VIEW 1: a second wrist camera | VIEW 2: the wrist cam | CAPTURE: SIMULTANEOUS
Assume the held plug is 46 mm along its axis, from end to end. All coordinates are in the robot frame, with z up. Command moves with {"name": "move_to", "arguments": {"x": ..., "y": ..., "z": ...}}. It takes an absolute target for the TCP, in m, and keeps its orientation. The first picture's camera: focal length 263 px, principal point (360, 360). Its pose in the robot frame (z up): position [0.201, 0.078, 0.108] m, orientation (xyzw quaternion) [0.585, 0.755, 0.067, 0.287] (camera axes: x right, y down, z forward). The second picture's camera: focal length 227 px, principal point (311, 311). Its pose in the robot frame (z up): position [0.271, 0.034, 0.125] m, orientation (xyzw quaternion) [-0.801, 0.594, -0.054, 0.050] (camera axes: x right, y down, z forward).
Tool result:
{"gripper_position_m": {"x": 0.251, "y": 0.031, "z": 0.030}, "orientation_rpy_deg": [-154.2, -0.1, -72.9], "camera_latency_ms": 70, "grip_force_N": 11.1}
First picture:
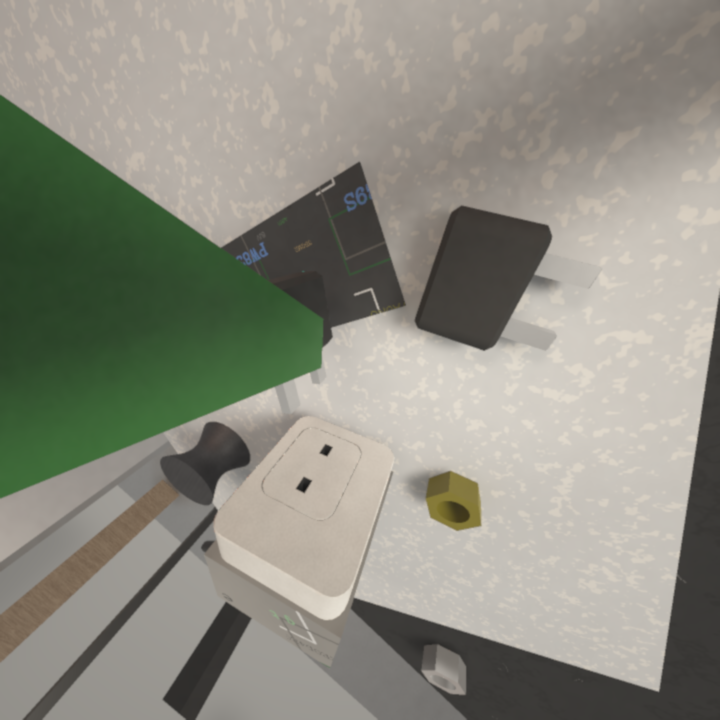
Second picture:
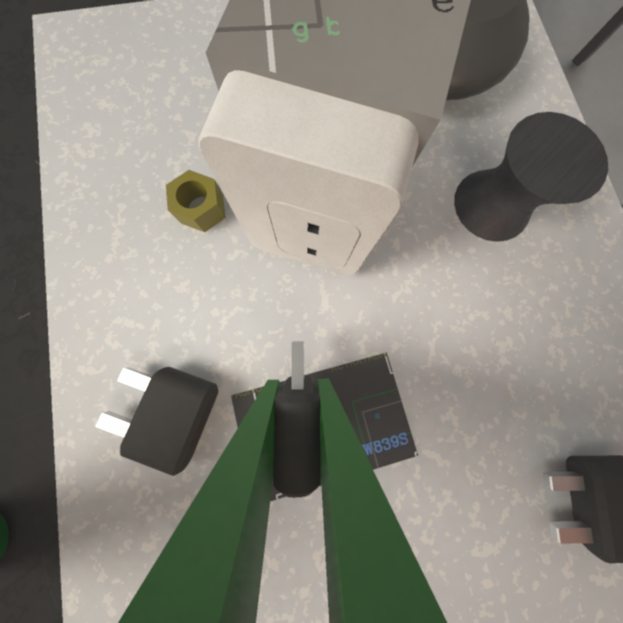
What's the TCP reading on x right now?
0.251 m
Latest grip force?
11.1 N
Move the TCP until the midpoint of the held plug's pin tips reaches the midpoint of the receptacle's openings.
{"name": "move_to", "arguments": {"x": 0.294, "y": 0.038, "z": 0.030}}
